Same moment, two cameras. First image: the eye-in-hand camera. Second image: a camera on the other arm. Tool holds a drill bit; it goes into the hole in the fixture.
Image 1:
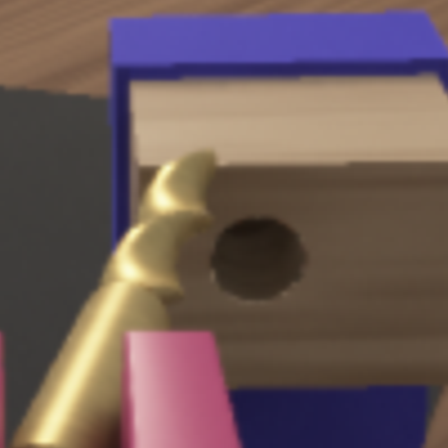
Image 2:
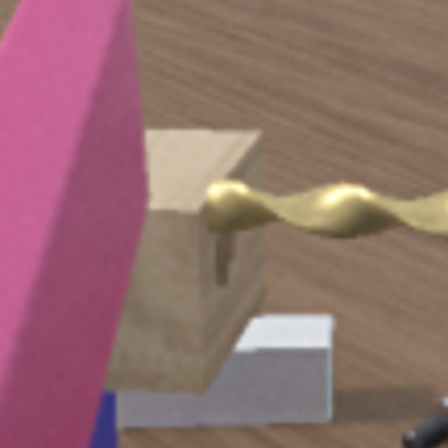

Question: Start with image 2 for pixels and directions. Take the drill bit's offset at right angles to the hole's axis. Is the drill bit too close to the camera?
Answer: Yes.

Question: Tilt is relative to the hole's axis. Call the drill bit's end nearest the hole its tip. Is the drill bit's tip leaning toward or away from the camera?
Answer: It's leaning away from the camera.

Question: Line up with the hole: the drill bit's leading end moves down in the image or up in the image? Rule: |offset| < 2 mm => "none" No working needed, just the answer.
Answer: Down

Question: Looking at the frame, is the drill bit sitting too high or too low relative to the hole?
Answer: Too high
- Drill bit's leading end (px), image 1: (194, 178)
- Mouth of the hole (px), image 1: (257, 260)
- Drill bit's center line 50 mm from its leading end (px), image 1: (107, 362)
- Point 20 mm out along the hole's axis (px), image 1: (276, 343)
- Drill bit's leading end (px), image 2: (213, 205)
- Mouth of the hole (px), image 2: (224, 255)
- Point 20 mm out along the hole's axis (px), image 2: (349, 260)
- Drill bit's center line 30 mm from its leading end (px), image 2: (394, 212)
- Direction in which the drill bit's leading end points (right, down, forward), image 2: [-0.94, 0.02, 0.35]
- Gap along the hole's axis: 0.6 mm
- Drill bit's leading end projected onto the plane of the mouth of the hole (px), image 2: (209, 205)
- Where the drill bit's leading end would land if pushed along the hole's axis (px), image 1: (193, 176)

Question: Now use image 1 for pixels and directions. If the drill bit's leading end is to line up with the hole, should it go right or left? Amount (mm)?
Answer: Right, 5.2 mm
